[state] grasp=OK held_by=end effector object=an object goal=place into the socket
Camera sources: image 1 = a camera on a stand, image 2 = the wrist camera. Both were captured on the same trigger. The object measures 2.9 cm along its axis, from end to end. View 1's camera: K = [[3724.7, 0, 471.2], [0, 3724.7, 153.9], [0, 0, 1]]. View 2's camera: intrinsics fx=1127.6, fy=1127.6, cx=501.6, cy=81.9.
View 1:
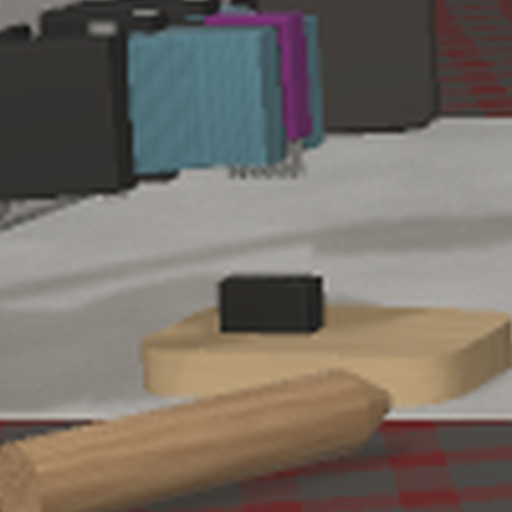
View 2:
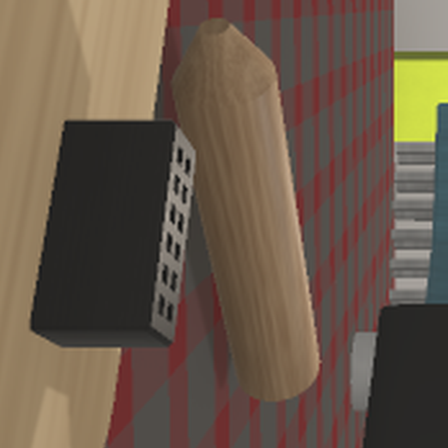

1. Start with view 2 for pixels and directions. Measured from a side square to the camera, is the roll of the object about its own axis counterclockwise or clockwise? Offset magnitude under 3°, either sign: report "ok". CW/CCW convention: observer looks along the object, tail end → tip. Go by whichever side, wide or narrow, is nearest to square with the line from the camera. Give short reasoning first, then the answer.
Across its tip, its midline runs from (390, 303) to (397, 150)
Square to the camera, that would run from (393, 305) to (395, 145)
So it's rolled about 17° clockwise
So: Clockwise
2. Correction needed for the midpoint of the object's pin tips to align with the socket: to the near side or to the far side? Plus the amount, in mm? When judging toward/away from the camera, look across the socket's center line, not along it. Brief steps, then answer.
View 2: tip at (394, 224), socket at (175, 233)
View 1: tip at (265, 177), socket at (269, 278)
Let g be the gap along the axis, d the offset away from view 2's camera, and s the offset downward in view 2
s ≈ -0.7 mm
In view 2 it looks 17.8 mm out along the axis: 0.96 g + 0.28 d = 17.8
In view 1 it looks 17.6 mm out along the axis: 0.98 g - 0.19 d + 0.03 s = 17.6
Solving: g = 18.2 mm, d = 1.2 mm
So: Near side, 1.2 mm
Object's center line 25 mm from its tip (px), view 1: (256, 36)
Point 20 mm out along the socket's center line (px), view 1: (262, 166)
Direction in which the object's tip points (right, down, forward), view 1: [0.06, 0.98, 0.17]
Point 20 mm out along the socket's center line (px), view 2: (414, 233)
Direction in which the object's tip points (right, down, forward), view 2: [-1.00, 0.00, 0.00]
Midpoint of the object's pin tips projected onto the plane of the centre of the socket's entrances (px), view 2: (179, 224)
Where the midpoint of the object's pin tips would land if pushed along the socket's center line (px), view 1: (272, 279)
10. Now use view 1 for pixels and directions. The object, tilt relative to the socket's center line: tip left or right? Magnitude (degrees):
0°
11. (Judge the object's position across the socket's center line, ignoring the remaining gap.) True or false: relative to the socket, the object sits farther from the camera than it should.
False
